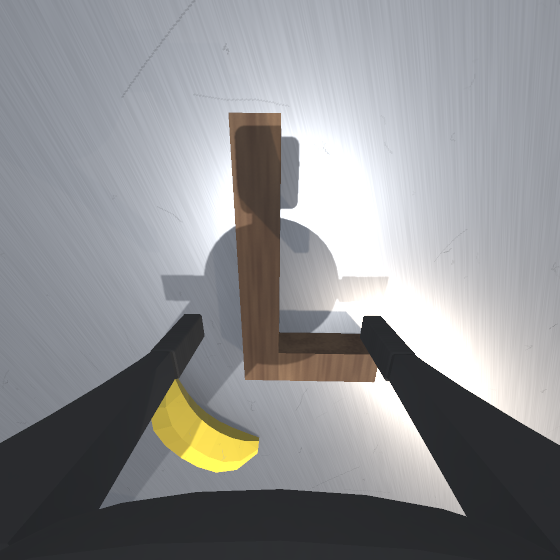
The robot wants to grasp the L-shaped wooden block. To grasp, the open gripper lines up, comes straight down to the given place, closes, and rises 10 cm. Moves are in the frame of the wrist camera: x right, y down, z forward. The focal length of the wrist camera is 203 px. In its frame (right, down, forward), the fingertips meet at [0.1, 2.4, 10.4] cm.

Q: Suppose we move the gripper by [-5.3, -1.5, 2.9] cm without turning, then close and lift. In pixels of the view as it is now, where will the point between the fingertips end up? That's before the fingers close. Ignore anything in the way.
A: [200, 293]

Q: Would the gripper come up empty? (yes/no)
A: yes

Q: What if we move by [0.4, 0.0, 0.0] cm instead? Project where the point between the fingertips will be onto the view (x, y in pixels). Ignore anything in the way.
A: [288, 326]
